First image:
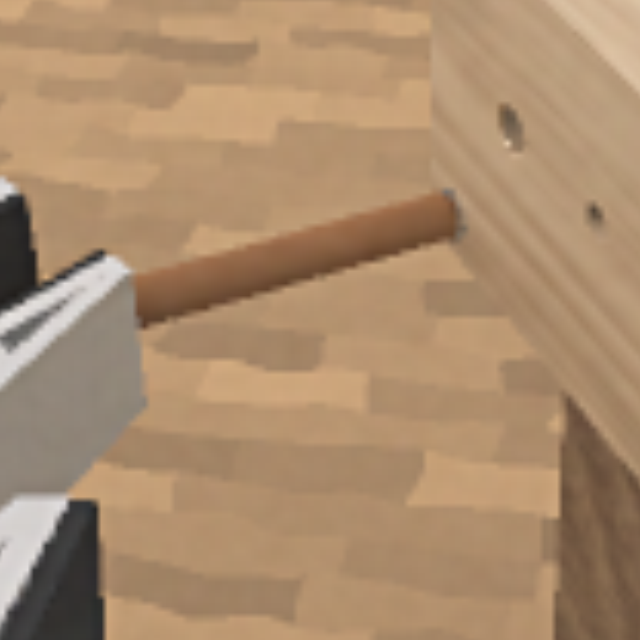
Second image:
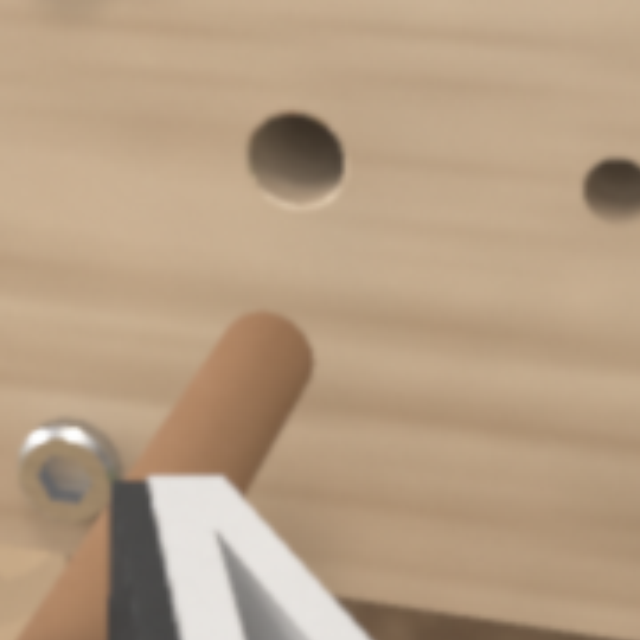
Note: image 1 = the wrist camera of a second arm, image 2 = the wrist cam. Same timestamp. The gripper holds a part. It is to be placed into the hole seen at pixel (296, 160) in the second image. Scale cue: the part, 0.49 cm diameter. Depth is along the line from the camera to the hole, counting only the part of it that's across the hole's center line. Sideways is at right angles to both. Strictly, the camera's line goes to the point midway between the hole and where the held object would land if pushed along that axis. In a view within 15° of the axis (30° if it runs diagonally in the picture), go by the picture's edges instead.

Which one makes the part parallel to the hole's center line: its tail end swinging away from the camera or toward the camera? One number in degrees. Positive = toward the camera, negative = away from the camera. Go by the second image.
-1
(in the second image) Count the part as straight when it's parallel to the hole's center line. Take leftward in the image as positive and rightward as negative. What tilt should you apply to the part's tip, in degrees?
2°
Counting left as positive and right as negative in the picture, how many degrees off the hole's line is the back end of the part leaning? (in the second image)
2°
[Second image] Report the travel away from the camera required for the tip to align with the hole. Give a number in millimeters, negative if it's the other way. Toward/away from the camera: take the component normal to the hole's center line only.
-7.2
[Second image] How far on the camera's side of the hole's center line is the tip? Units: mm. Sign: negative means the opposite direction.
-7.2
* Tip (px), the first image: [451, 213]
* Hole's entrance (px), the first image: [511, 130]
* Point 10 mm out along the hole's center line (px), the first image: [420, 157]
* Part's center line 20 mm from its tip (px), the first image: [262, 267]
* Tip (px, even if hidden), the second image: [269, 352]
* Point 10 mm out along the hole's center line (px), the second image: [255, 225]
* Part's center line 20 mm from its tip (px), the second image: [167, 517]
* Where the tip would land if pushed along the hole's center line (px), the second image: [295, 304]
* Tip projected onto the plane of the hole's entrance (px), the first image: [510, 194]
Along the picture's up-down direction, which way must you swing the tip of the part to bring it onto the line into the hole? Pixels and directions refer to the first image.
Upward
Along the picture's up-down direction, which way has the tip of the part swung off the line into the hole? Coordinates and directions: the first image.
Downward
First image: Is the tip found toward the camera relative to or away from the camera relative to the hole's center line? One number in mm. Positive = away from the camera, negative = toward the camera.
5.2
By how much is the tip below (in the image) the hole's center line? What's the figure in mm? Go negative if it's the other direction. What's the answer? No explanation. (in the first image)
6.2
